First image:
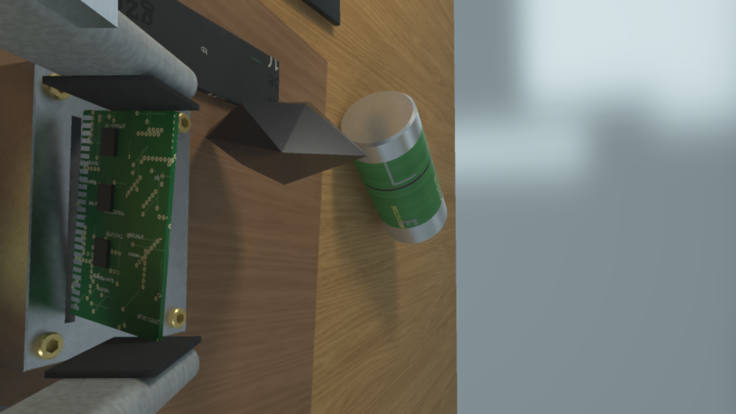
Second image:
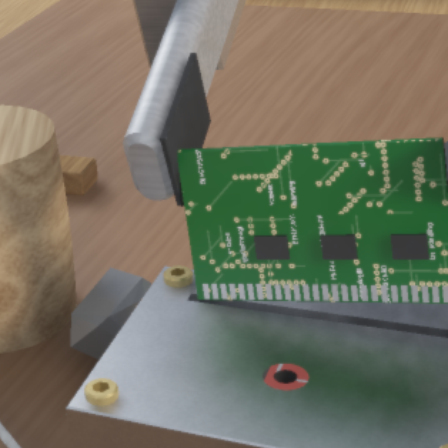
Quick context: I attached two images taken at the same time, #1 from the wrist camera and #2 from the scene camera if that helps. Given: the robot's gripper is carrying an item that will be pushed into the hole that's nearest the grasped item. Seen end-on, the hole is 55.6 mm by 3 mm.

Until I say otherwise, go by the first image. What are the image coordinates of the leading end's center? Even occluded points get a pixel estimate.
(79, 212)
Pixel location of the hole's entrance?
(73, 218)
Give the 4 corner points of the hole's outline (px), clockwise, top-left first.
(71, 115), (81, 117), (75, 321), (64, 323)
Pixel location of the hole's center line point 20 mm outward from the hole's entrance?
(129, 218)
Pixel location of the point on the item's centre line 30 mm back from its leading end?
(154, 225)
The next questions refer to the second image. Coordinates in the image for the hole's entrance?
(313, 314)
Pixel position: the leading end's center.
(322, 300)
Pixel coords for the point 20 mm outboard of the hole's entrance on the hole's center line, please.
(311, 232)
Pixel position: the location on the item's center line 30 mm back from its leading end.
(306, 166)
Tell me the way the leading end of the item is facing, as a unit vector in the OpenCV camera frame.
[0.18, 0.96, 0.24]
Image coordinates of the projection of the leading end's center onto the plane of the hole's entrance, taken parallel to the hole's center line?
(322, 313)
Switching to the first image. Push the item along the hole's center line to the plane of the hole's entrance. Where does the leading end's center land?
(70, 212)
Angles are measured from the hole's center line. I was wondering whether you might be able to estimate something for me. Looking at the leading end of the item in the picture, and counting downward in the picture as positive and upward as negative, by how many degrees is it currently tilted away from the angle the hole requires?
-6°
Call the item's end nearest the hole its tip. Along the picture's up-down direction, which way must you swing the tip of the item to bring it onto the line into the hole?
Downward
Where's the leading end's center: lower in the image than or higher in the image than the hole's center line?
Higher
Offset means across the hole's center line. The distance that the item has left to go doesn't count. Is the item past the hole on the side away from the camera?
No
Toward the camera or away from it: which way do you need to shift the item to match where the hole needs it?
Away
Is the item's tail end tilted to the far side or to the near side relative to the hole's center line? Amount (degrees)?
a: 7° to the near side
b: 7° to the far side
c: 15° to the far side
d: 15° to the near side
a
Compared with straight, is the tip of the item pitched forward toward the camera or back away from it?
The tip is pitched back away from the camera.
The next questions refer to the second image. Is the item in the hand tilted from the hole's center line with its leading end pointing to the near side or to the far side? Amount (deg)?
Near side, 8°
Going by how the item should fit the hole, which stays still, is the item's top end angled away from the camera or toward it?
The top end is angled 8 degrees away from the camera.
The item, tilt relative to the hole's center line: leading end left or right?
Right
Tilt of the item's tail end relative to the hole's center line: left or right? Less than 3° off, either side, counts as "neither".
Left
